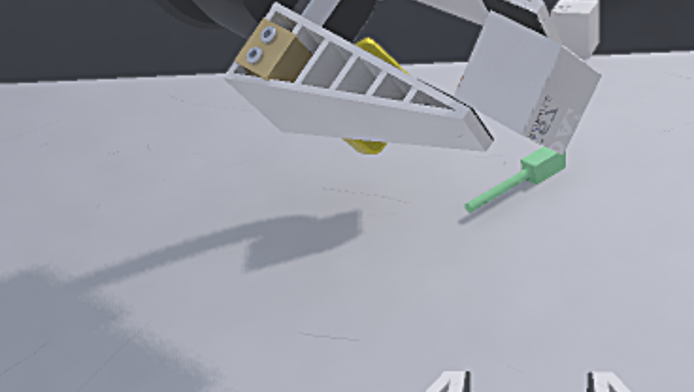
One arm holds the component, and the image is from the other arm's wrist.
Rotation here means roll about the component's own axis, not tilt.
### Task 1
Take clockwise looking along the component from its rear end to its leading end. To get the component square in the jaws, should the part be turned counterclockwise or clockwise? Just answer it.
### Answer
Counterclockwise
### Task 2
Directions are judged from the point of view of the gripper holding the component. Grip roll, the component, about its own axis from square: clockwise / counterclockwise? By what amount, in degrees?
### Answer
Clockwise, 19.8°
